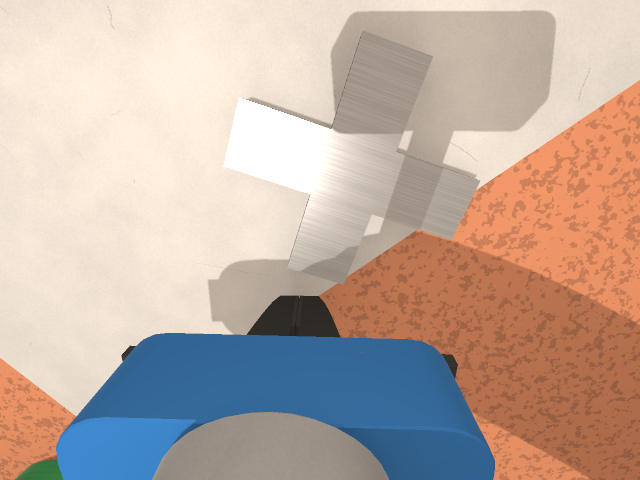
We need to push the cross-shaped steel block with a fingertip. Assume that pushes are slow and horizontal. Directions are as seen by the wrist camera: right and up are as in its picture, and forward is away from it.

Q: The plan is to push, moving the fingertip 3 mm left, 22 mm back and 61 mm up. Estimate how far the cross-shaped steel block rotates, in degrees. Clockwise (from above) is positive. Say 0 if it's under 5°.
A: 25
